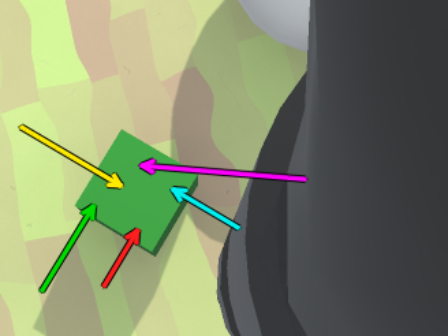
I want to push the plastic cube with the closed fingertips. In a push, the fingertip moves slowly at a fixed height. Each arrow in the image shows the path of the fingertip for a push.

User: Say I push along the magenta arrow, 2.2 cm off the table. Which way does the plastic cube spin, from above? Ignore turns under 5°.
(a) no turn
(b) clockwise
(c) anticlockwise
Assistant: c
